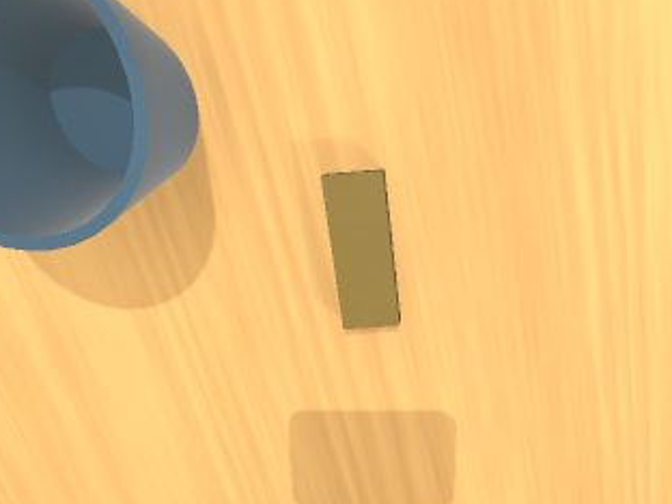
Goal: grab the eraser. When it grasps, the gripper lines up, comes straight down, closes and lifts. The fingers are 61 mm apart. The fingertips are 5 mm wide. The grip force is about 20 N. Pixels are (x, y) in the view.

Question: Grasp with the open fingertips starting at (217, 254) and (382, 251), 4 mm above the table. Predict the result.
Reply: A finger hits the eraser on the way in.
